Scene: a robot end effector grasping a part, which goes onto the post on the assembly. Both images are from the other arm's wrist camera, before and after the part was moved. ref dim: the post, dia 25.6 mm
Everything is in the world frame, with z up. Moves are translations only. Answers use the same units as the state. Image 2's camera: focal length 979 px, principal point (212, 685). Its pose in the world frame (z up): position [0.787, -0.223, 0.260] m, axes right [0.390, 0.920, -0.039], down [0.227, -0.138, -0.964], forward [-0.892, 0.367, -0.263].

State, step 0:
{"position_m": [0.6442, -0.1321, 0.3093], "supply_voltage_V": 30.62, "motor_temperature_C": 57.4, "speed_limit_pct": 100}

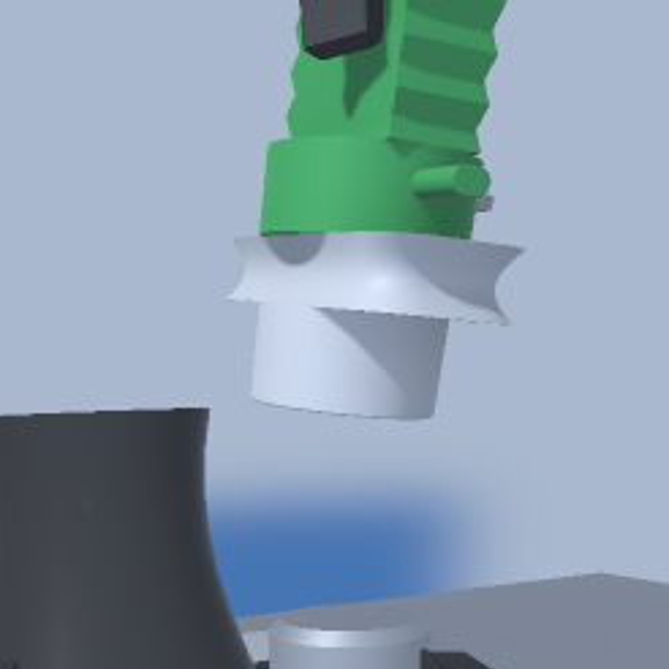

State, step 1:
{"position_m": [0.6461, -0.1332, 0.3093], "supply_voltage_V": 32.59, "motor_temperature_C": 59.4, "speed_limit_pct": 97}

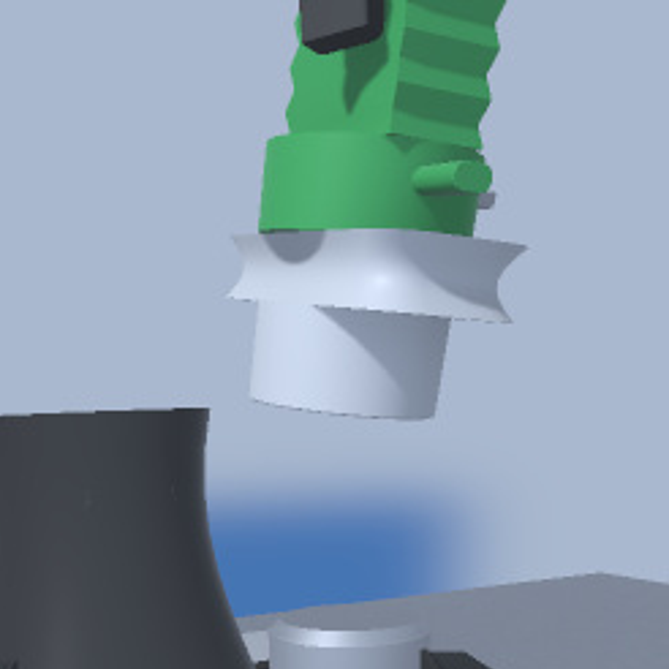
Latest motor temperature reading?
59.4 C
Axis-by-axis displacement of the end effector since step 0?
[0.0019, -0.0011, 0.0000]
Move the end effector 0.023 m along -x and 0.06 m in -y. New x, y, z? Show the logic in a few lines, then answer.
Now at [0.6461, -0.1332, 0.3093]
Move by [-0.0230, -0.0600, 0.0000]
x: 0.6461 - 0.0230 = 0.6231
y: -0.1332 - 0.0600 = -0.1932
z: 0.3093 + 0.0000 = 0.3093
Answer: [0.6231, -0.1932, 0.3093]
